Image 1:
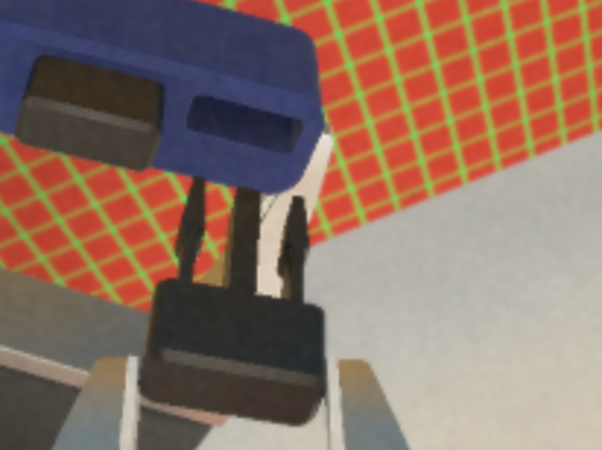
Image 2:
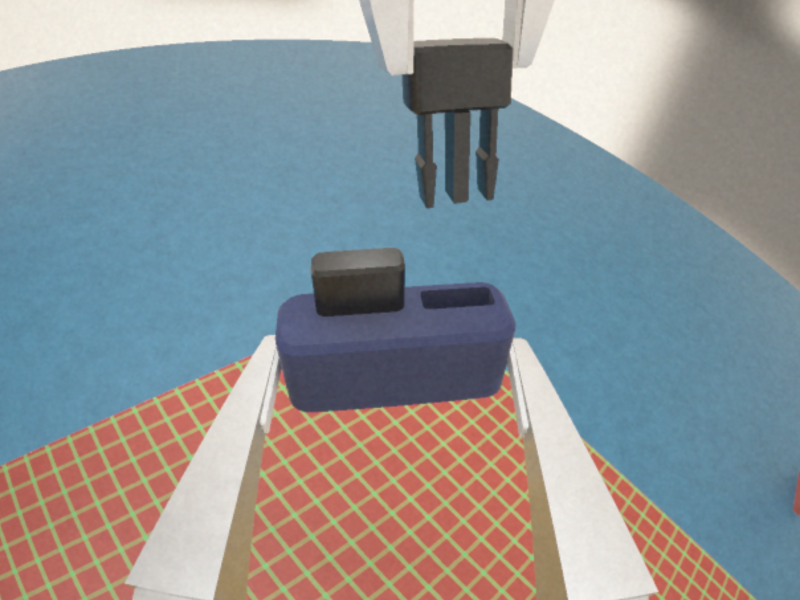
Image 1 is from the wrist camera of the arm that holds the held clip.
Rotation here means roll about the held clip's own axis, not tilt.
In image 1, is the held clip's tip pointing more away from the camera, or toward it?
Away
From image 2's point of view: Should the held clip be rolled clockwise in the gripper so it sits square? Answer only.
No
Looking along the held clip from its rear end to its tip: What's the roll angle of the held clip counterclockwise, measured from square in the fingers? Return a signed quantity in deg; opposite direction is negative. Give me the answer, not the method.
-11
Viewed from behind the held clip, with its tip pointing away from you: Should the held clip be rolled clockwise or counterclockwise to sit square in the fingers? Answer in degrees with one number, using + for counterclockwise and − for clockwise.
11
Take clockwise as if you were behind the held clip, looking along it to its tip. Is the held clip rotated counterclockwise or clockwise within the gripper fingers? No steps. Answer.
Clockwise
